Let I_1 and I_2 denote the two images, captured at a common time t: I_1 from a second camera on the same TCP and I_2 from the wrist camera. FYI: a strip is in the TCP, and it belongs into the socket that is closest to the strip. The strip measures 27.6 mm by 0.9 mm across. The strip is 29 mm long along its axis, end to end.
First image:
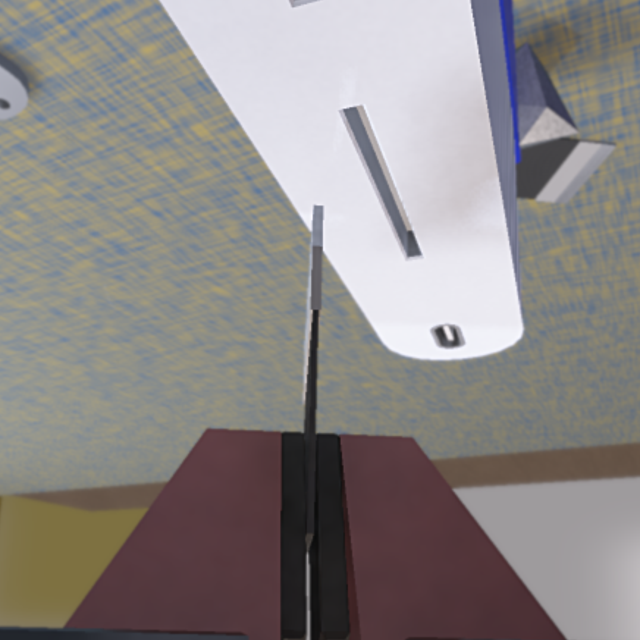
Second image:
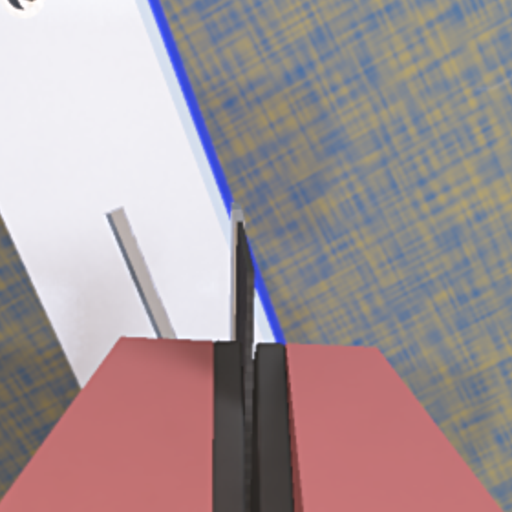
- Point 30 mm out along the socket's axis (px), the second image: (147, 436)
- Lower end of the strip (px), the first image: (312, 277)
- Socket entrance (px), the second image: (161, 329)
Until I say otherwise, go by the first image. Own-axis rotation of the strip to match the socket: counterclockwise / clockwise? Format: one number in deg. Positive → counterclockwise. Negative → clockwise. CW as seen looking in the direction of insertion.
21
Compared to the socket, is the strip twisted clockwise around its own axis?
Yes
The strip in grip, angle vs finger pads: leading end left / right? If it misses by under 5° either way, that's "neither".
neither
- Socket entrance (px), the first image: (389, 196)
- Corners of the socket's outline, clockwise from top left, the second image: (105, 215), (121, 209), (214, 433), (199, 438)
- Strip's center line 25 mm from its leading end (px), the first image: (306, 508)
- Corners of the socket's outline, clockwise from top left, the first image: (342, 111), (362, 107), (422, 257), (407, 259)
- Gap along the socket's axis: 8.7 mm
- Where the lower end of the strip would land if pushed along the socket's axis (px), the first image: (314, 204)
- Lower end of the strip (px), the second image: (233, 334)
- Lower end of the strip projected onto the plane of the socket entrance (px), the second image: (231, 311)
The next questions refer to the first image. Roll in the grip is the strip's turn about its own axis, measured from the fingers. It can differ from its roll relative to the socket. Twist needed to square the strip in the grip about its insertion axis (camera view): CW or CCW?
CW
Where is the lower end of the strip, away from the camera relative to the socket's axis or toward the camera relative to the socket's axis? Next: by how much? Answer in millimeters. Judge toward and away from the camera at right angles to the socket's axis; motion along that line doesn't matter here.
Away, 1.5 mm
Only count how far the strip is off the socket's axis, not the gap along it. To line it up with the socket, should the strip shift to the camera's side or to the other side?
the camera's side
